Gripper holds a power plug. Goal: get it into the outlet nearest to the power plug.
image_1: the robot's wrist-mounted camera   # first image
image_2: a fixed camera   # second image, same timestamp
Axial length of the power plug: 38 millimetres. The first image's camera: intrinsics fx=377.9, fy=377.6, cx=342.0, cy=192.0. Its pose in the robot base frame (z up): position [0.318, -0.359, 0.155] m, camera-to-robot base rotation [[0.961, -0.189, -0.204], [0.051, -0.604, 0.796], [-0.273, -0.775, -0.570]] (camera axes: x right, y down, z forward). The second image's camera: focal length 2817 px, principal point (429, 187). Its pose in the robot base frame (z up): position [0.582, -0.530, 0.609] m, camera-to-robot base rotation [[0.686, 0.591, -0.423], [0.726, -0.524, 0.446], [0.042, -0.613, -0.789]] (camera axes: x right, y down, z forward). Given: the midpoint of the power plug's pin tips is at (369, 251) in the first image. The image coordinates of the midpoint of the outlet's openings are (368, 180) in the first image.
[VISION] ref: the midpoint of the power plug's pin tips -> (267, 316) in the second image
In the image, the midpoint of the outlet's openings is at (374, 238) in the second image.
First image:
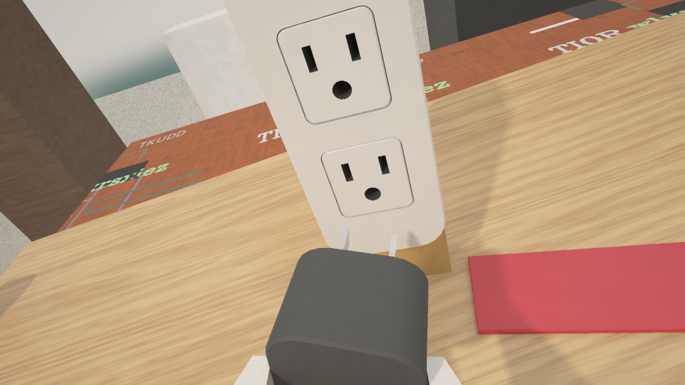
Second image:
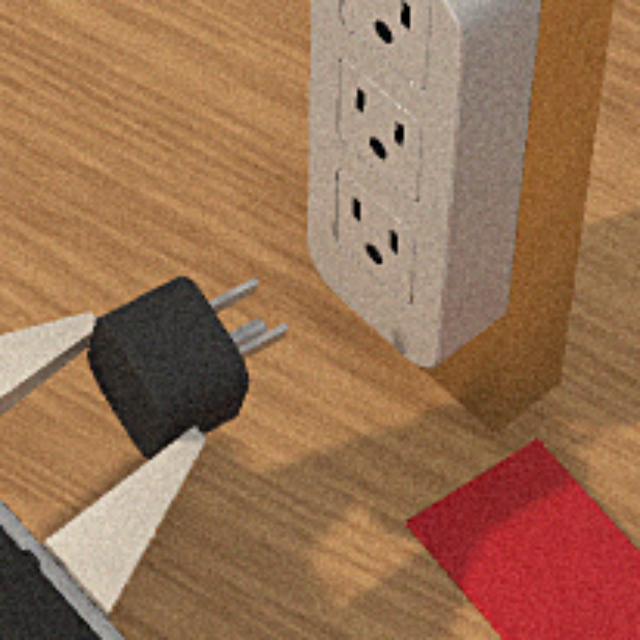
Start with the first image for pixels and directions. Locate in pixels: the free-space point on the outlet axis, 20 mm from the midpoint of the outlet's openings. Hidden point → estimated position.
(369, 218)

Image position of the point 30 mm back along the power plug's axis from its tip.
(350, 353)

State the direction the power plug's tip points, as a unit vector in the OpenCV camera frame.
[0.19, -0.62, 0.76]

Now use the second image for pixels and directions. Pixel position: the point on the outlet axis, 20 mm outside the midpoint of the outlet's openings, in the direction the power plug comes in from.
(310, 284)

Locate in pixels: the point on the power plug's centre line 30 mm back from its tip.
(154, 375)

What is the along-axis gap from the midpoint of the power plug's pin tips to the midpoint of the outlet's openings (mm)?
33 mm

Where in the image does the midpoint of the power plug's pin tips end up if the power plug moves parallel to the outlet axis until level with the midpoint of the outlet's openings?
(374, 238)

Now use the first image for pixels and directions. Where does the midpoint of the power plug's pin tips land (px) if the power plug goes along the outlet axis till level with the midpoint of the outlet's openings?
(368, 180)

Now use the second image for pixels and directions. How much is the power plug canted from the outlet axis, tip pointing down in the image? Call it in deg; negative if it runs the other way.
8

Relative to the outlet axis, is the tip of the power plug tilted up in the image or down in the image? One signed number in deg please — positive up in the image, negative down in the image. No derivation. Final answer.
-8

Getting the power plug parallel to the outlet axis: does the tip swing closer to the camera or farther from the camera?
Farther

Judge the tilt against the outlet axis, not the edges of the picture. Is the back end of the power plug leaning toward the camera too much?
No

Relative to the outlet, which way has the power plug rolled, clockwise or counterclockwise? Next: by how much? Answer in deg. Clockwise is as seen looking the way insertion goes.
Clockwise, 15 deg

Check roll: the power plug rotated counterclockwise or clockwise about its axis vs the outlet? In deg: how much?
Clockwise, 15 deg

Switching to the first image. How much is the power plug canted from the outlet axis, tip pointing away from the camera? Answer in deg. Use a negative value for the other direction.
-1
